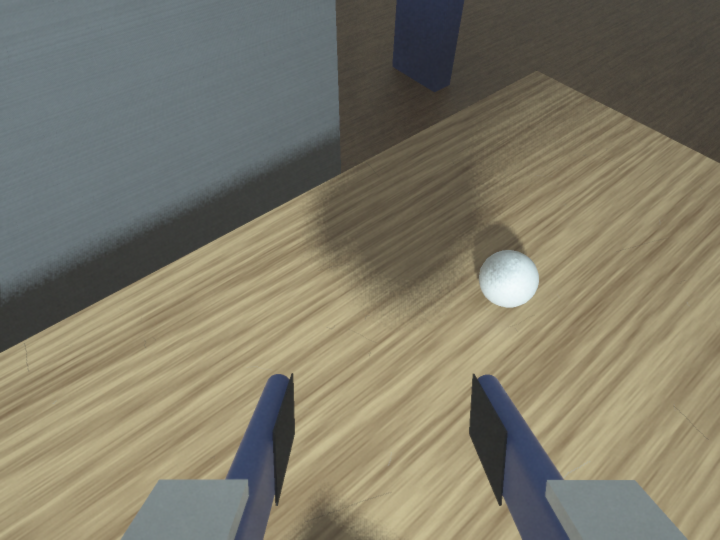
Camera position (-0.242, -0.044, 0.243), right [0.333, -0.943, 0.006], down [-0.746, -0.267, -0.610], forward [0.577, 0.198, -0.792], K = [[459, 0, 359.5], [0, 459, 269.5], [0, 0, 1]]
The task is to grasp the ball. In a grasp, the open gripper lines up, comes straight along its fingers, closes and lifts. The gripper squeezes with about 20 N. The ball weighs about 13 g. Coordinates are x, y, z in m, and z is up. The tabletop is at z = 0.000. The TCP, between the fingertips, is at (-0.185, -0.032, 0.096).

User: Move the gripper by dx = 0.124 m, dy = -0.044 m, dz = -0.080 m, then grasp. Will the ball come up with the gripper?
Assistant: Yes.
